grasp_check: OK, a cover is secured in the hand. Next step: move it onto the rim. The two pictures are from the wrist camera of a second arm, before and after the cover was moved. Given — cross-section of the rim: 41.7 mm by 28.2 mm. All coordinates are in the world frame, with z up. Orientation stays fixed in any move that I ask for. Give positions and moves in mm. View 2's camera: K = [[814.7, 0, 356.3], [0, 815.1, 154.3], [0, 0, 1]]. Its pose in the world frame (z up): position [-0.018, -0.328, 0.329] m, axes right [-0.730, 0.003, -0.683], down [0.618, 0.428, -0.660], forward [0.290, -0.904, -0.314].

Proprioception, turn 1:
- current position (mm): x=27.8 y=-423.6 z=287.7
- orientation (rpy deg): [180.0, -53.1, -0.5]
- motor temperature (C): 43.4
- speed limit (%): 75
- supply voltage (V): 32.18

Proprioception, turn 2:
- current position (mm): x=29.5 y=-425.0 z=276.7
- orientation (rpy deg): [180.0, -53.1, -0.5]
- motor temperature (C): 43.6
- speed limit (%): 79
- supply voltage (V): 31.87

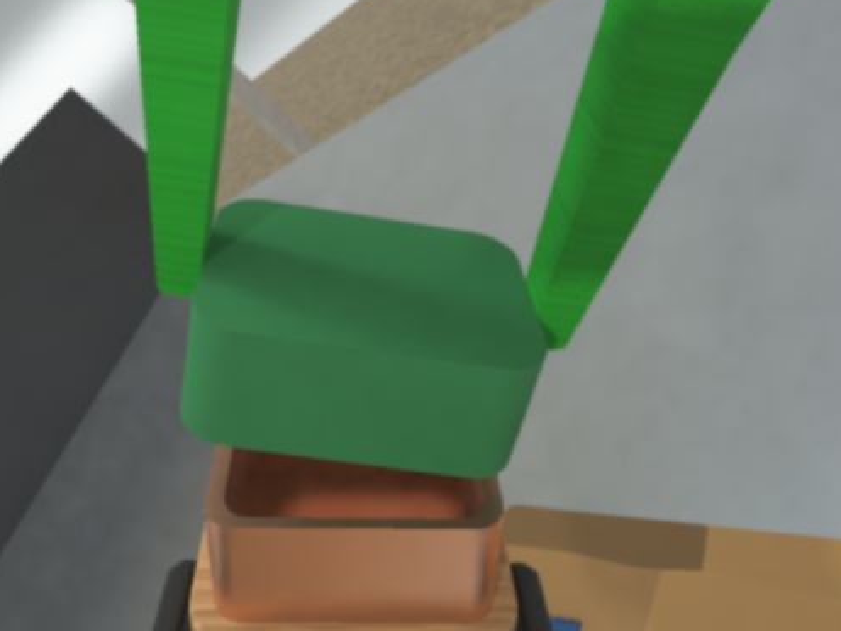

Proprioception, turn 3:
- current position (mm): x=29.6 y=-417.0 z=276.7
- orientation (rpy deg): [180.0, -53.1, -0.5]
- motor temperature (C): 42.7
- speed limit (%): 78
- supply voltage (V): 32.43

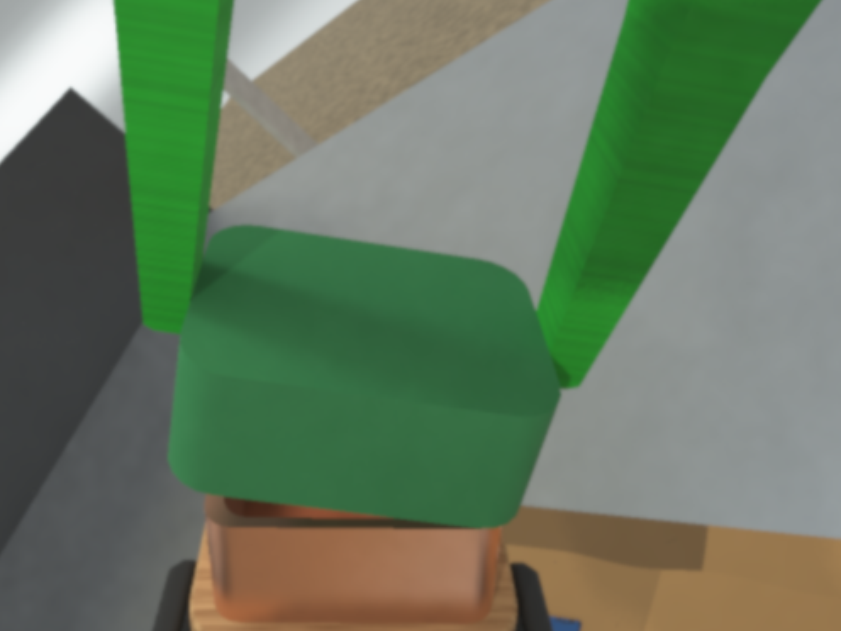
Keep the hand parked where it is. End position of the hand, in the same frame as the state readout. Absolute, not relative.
x=29.6 y=-417.0 z=276.7

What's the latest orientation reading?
[180.0, -53.1, -0.5]

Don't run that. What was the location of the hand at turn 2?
x=29.5 y=-425.0 z=276.7
